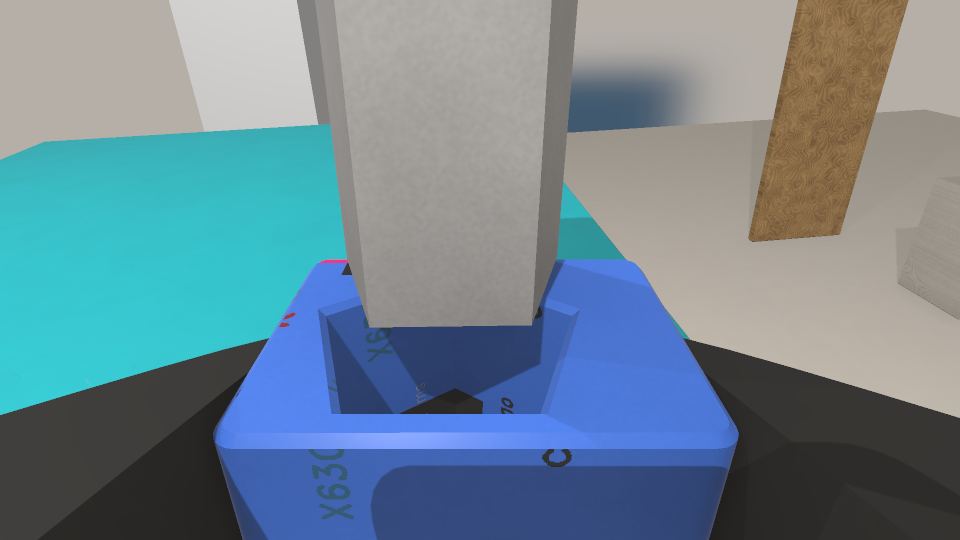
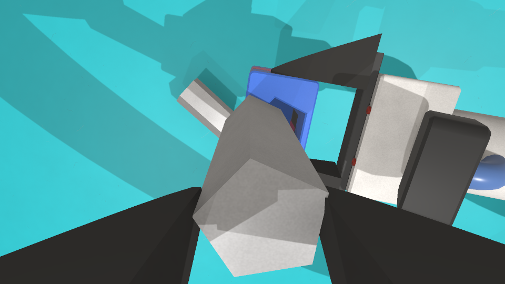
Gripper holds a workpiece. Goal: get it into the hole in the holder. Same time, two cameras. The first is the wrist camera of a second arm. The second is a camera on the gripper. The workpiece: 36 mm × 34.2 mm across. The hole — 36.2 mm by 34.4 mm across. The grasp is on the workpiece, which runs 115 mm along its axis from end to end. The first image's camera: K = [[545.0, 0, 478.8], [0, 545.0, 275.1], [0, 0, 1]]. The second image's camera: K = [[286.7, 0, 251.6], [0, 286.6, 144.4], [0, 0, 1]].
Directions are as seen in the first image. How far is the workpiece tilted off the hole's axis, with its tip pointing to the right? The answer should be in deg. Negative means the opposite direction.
0
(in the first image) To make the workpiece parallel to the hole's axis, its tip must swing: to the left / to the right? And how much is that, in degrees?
0°
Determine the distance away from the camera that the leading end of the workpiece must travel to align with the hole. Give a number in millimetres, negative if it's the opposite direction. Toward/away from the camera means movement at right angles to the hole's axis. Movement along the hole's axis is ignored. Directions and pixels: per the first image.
-16
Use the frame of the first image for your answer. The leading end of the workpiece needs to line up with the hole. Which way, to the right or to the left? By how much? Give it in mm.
Left, 1 mm
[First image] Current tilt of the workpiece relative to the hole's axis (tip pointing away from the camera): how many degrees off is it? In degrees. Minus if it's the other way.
1
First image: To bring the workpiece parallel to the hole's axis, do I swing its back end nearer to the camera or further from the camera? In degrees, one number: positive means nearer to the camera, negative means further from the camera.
-1
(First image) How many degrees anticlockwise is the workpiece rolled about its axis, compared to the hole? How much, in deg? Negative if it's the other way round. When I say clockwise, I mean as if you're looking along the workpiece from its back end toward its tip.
2
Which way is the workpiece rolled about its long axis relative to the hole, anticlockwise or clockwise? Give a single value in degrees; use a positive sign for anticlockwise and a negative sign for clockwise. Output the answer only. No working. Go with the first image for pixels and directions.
2
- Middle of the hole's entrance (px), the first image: (447, 332)
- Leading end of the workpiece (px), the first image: (452, 273)
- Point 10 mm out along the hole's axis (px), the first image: (445, 266)
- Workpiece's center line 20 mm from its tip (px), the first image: (449, 151)
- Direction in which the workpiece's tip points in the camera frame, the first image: [-0.01, 0.88, 0.48]
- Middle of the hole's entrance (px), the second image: (278, 127)
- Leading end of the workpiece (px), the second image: (254, 123)
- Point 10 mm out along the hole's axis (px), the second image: (279, 130)
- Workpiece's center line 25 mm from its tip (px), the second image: (255, 133)
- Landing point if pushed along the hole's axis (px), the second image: (254, 123)
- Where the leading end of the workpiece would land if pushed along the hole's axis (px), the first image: (452, 278)
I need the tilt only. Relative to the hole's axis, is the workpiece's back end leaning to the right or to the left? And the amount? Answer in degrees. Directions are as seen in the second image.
Right, 1°
